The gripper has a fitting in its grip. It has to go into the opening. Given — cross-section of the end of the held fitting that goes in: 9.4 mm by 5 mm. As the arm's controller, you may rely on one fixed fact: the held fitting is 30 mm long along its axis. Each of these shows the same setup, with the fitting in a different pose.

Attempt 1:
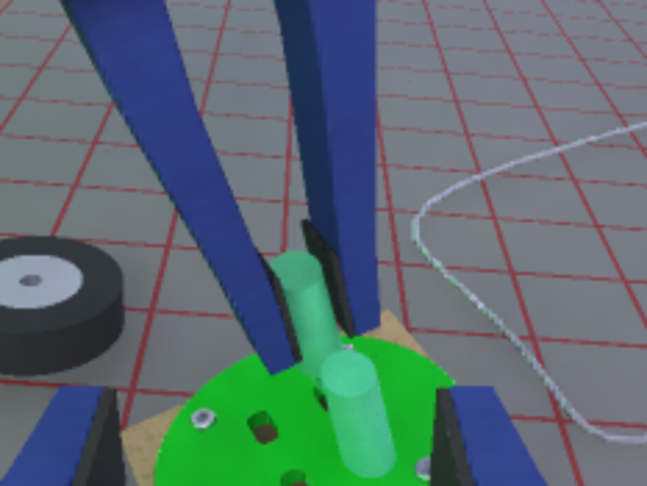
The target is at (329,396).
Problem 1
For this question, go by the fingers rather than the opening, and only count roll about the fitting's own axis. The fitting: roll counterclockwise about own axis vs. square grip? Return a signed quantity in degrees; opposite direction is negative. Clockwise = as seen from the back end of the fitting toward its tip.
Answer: 0
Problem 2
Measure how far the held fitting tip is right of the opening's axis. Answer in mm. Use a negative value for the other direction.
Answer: 0
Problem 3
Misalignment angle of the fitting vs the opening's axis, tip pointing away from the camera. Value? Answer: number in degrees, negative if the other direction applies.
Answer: 0
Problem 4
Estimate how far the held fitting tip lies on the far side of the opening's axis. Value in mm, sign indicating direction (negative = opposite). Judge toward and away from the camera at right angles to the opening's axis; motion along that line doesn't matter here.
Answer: 0
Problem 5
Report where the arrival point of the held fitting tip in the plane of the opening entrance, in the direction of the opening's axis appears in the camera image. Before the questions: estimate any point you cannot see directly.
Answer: (329,396)

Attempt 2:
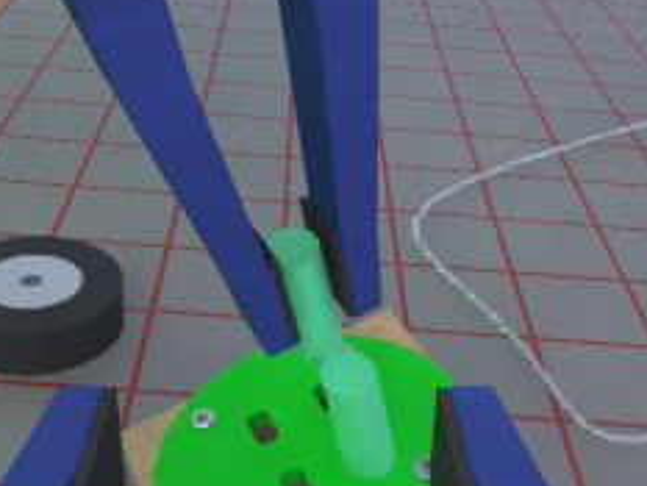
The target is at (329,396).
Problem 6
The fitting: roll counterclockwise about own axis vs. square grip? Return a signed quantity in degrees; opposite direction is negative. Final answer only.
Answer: -2
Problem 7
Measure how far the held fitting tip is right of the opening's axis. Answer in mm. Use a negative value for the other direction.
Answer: 1
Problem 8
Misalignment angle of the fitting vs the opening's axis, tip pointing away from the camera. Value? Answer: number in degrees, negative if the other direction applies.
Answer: -2
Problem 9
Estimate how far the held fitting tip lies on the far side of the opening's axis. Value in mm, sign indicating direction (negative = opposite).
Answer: -2
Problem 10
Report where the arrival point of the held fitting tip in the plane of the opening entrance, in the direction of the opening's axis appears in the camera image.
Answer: (333,401)

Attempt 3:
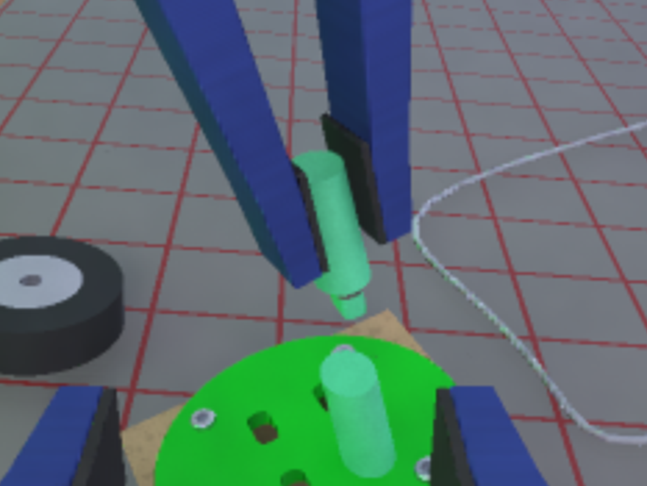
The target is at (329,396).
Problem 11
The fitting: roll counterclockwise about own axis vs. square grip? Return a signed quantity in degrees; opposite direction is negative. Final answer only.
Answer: -8
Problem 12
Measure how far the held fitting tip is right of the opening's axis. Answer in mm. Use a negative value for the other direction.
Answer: 9
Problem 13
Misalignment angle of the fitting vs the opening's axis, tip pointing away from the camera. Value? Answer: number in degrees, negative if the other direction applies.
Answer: -6
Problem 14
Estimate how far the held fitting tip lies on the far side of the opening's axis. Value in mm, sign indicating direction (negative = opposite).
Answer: -6
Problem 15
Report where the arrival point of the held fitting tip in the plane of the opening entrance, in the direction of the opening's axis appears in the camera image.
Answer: (372,405)
